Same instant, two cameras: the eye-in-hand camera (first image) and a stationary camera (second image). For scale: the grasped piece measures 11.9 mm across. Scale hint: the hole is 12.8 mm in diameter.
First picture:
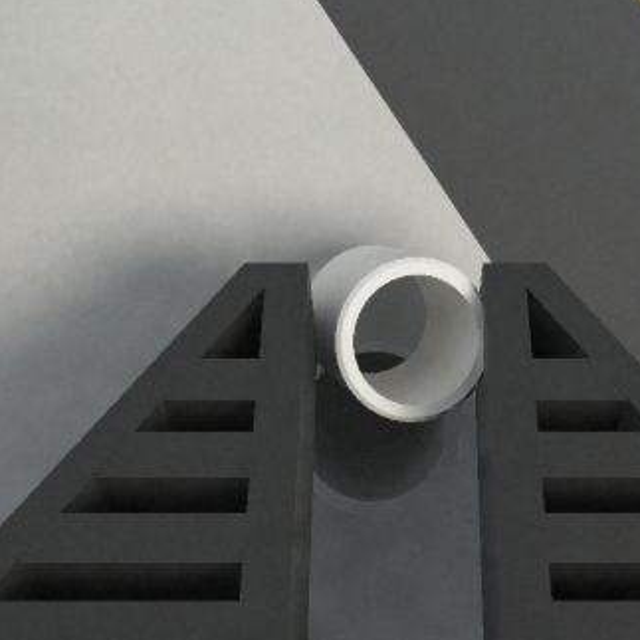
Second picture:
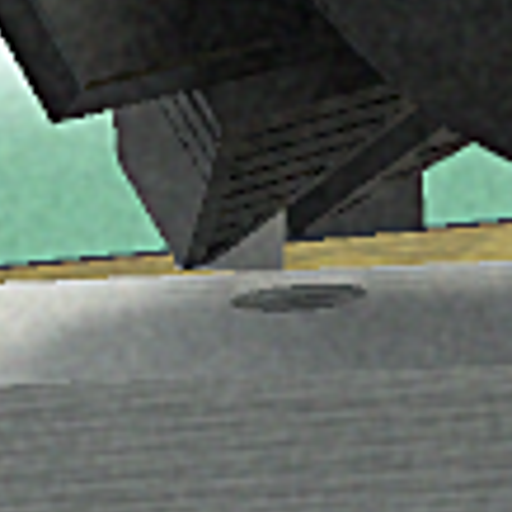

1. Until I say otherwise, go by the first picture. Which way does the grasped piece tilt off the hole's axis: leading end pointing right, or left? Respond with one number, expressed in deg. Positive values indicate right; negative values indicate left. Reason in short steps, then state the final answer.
Leading end at x=372, y=316
10 mm back along its center line: x=399, y=330
If it were straight, that would be at x=375, y=335
The difference has a component of 23.7 px right
At about 12.99 px/mm, that's 23.7 / 12.99 = 1.8 mm
Its rear end leans asin(1.8 / 10) = 10° that way, so its leading end points left
So: -10

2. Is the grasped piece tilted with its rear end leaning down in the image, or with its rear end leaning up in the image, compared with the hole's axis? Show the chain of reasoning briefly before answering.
Leading end at x=372, y=316
10 mm back along its center line: x=399, y=330
If it were straight, that would be at x=375, y=335
The difference has a component of 3.8 px up in the image
At about 13.13 px/mm, that's 3.8 / 13.13 = 0.3 mm
Its rear end leans asin(0.3 / 10) = 2° that way, so its leading end points down in the image
So: Up

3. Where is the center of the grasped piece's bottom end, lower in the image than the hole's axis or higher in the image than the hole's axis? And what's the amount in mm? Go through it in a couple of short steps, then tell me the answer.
Leading end at x=372, y=316, hole at x=373, y=428
Gap along the axis ≈ 2.3 mm
Pushed straight in, it lands at x=371, y=312
Its miss has a component of 116.6 px up in the image
Scale that way ≈ 11.76 px/mm
Offset = 116.6 / 11.76 = 9.9 mm
So: Higher, 9.9 mm
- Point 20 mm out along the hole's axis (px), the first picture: x=381, y=494
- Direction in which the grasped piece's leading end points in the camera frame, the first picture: [-0.23, 0.08, 0.97]
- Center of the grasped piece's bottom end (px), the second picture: x=229, y=270
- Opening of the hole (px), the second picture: x=299, y=297
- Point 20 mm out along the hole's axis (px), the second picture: x=285, y=109
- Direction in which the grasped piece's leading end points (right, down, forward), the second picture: [-0.03, 1.00, -0.06]
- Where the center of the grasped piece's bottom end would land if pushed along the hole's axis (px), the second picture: x=230, y=291

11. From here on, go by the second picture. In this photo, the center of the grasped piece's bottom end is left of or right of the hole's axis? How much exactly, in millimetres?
Left, 7.3 mm

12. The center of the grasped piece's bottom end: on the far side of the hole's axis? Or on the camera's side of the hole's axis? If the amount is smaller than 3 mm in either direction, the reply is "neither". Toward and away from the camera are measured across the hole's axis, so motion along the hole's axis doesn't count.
Far side
